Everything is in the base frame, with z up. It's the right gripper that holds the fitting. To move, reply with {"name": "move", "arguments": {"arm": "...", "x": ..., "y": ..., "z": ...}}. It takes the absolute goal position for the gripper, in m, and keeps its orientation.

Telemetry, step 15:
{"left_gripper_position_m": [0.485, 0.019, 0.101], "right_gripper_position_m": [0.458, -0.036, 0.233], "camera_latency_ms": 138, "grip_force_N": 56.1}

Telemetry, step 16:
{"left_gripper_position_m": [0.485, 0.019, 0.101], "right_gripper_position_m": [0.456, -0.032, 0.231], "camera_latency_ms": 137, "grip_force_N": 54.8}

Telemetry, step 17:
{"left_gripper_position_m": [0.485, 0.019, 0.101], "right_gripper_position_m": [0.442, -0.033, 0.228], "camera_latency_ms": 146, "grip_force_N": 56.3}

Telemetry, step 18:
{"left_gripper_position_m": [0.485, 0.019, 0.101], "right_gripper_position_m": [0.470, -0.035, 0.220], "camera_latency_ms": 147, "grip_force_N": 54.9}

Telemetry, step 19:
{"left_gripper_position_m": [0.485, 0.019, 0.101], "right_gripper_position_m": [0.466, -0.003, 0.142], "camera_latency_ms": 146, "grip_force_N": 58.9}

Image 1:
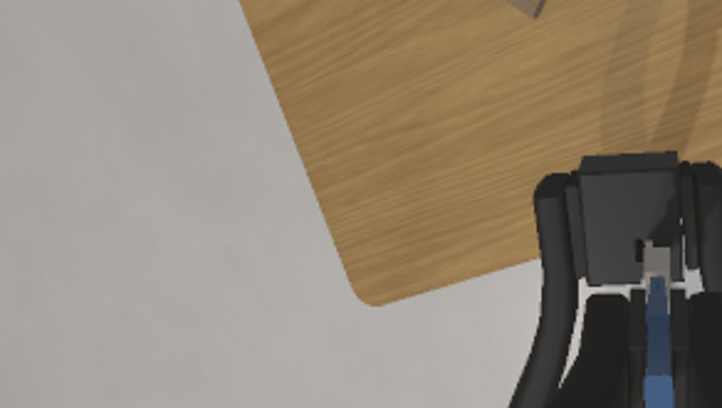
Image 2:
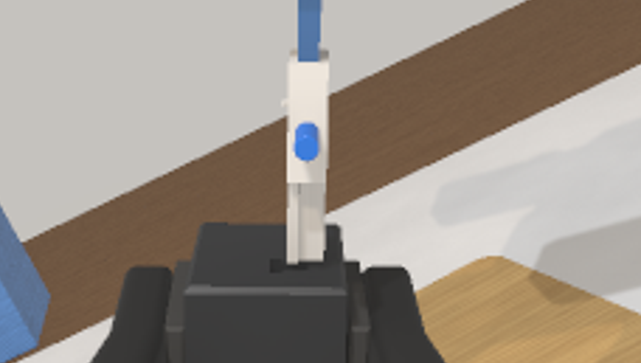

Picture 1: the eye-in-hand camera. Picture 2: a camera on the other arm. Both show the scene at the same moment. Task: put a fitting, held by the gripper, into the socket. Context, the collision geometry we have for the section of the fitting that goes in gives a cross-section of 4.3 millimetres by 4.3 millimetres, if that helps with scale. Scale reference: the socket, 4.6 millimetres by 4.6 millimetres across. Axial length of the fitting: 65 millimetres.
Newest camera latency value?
146 ms

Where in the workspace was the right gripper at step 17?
[0.442, -0.033, 0.228]

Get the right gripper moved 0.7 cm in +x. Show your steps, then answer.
Now at [0.466, -0.003, 0.142]
Move by [0.007, 0.000, 0.000]
x: 0.466 + 0.007 = 0.473
y: -0.003 + 0.000 = -0.003
z: 0.142 + 0.000 = 0.142
Answer: {"name": "move", "arguments": {"arm": "right", "x": 0.473, "y": -0.003, "z": 0.142}}
